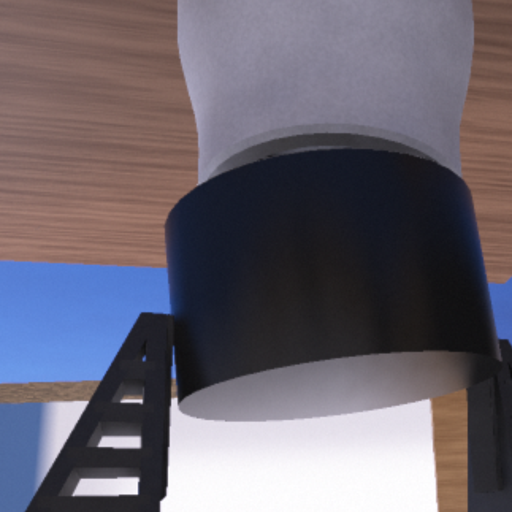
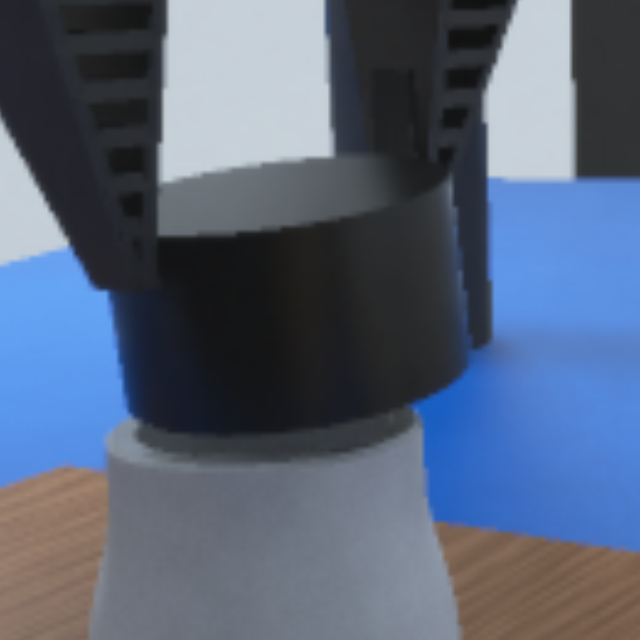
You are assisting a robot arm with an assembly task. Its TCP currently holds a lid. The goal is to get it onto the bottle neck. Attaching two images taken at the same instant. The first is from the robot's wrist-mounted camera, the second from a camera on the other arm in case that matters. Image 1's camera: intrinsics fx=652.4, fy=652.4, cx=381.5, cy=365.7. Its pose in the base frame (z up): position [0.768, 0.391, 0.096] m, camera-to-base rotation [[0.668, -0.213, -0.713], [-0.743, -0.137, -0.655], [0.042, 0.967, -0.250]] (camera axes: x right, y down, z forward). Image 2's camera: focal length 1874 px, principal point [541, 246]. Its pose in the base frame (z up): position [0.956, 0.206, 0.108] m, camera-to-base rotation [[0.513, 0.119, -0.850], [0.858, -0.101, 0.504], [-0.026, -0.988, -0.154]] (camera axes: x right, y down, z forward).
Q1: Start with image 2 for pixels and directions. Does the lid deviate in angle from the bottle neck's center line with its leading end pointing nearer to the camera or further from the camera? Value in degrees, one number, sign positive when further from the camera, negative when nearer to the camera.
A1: +4

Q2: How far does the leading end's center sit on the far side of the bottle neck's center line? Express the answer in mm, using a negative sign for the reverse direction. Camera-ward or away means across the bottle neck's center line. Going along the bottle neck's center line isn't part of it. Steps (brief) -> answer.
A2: Image 2: leading end at [300, 378], bottle neck at [265, 424]
Image 1: leading end at [322, 228], bottle neck at [332, 207]
Let g be the gap along the axis, d the offset away from image 2's camera, and s the offset to the right in image 2
s ≈ 6.0 mm
In image 2 it looks 7.0 mm out along the axis: 0.97 g + 0.24 d = 7.0
In image 1 it looks -1.9 mm across the axis (right is positive): -0.87 d - 0.49 s = -1.9
Solving: g = 7.5 mm, d = -1.2 mm
Answer: -1.2

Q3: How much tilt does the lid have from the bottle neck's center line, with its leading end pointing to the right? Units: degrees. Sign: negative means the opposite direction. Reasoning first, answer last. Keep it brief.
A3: Leading end at [300, 378]
30 mm back along its center line: [275, 198]
If it were straight, that would be at [291, 195]
The difference has a component of 16.4 px to the left
At about 6.34 px/mm, that's 16.4 / 6.34 = 2.6 mm
Its back end leans asin(2.6 / 30) = 5° that way, so its leading end points to the right
Answer: +5

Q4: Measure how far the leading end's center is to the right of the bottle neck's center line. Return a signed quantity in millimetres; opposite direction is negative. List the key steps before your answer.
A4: Leading end at [300, 378], bottle neck at [265, 424]
Gap along the axis ≈ 7.5 mm
Pushed straight on, it lands at [302, 423]
Its miss has a component of 37.2 px to the right
Scale that way ≈ 6.2 px/mm
Offset = 37.2 / 6.2 = 6.0 mm
Answer: +6.0

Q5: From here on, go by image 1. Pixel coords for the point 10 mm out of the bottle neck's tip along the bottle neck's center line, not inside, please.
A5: [333, 254]

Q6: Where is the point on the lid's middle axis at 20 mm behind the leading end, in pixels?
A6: [336, 332]

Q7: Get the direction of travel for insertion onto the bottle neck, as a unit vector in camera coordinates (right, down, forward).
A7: [-0.04, -0.97, 0.25]

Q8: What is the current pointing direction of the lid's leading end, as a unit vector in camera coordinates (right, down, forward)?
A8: [-0.14, -0.97, 0.20]

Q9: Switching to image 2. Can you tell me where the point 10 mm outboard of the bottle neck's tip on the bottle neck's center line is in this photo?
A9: [262, 364]

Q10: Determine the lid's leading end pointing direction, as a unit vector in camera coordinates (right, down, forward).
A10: [0.10, 0.97, 0.23]

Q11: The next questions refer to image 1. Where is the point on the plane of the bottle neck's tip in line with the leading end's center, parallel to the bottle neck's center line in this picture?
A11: [321, 192]

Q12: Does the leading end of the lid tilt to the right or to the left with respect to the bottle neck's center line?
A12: Left

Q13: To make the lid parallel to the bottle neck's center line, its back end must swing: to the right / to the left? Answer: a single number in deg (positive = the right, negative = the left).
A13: -6
